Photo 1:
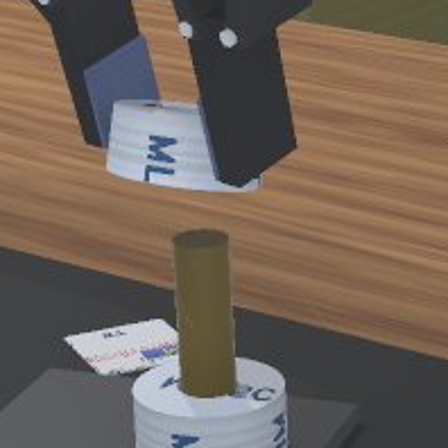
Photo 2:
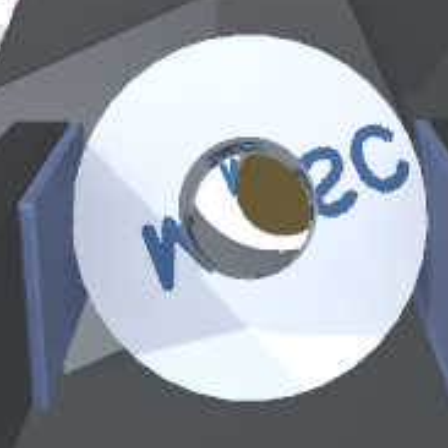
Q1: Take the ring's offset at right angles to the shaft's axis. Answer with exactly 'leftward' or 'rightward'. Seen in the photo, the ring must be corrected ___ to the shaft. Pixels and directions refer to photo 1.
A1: rightward

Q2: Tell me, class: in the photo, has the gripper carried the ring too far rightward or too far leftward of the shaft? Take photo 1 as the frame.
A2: It has carried it too far leftward.

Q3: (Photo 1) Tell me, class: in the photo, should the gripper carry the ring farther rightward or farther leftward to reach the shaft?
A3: It should carry it farther rightward.

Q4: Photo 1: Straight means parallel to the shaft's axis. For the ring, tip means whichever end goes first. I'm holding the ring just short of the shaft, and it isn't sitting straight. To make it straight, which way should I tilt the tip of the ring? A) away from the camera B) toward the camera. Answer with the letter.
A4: A

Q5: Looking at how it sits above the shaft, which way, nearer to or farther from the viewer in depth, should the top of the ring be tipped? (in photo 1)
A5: Toward the viewer

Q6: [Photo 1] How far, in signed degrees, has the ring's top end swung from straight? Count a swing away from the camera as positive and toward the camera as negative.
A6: +10.5°

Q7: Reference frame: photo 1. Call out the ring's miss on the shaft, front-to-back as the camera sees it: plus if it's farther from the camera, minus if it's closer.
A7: +3.3 mm

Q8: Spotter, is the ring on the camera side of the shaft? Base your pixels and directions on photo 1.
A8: No

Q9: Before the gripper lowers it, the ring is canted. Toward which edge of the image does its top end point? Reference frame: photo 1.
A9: Right
